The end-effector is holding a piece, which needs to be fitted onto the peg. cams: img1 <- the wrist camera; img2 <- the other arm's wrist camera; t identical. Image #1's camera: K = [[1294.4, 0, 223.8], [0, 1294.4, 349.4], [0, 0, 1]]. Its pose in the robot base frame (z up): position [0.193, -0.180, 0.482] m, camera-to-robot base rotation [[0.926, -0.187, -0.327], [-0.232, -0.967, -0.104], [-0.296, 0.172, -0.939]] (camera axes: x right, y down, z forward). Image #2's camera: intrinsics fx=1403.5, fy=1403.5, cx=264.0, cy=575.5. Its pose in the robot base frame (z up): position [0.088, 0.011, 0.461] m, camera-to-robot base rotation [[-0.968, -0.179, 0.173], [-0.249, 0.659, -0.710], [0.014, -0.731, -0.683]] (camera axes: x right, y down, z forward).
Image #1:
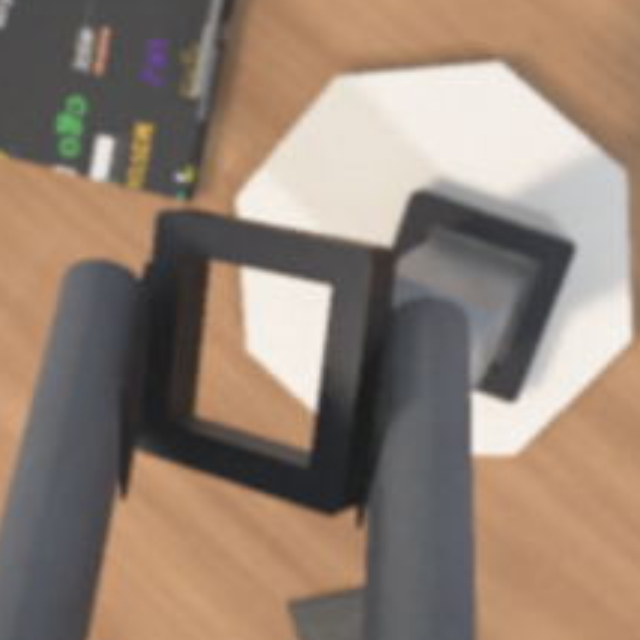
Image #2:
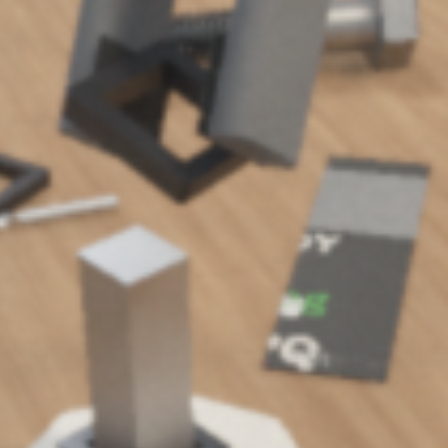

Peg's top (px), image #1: (419, 346)
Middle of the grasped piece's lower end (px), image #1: (272, 352)
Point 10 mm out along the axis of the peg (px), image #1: (405, 361)
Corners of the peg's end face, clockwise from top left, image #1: (382, 269), (497, 311), (455, 423), (343, 379)
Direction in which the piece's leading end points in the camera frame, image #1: [0.60, -0.11, 0.79]
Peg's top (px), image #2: (133, 254)
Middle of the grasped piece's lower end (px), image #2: (168, 132)
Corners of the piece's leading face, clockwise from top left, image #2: (57, 114), (157, 61), (274, 148), (180, 209)
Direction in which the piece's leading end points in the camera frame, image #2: [-0.29, 0.56, 0.78]
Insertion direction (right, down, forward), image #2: [-0.01, 0.73, 0.68]
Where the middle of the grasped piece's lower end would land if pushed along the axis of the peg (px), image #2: (173, 278)
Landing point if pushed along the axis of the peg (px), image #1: (331, 313)

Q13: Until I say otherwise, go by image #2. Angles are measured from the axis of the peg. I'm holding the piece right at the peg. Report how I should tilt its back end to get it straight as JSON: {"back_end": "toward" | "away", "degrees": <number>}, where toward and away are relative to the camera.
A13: {"back_end": "away", "degrees": 13}

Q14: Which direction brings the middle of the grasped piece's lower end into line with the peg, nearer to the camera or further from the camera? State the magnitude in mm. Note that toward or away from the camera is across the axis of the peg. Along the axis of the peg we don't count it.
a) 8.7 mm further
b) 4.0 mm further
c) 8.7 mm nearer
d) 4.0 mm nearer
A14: a

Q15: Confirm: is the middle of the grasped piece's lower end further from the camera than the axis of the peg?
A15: No

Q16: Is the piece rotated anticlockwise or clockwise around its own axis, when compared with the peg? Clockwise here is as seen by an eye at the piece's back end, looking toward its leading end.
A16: Anticlockwise

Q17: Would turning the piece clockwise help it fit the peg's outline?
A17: Yes.

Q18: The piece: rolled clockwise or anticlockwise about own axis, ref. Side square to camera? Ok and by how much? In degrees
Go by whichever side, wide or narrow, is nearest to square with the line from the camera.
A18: 29° clockwise

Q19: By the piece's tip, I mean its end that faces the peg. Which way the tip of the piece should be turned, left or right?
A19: It should be turned to the right.

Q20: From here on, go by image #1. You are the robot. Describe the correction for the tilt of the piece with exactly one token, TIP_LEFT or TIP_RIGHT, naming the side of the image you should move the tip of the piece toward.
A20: TIP_LEFT

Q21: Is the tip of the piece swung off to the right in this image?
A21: Yes.
